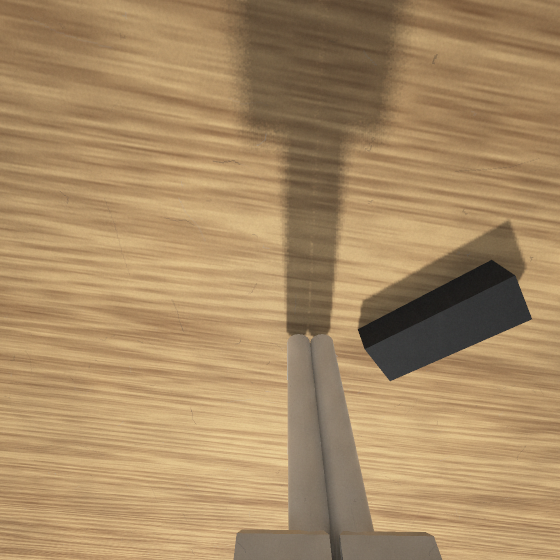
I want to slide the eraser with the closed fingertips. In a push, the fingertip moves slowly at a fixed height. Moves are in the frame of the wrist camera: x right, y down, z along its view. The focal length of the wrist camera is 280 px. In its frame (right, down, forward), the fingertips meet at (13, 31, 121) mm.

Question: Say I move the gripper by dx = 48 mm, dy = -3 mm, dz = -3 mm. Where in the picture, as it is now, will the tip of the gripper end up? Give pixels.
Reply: (423, 345)

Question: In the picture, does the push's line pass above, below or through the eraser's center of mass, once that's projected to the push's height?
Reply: Below it

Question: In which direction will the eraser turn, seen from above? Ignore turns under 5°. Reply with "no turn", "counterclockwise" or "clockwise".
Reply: counterclockwise

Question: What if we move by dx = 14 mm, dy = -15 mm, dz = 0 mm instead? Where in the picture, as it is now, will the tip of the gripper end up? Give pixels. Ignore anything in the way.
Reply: (341, 318)
